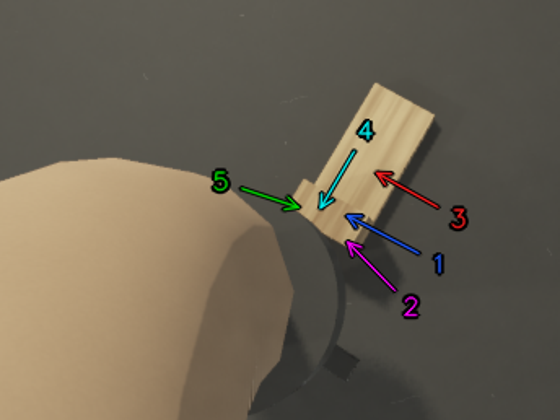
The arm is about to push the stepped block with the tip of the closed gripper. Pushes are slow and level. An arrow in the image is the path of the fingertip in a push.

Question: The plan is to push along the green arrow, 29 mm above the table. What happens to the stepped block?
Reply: It slides, and turns counterclockwise by about 10° (seen from above).

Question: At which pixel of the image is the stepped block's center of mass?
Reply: (352, 186)

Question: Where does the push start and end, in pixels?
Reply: From (241, 188) to (298, 207)
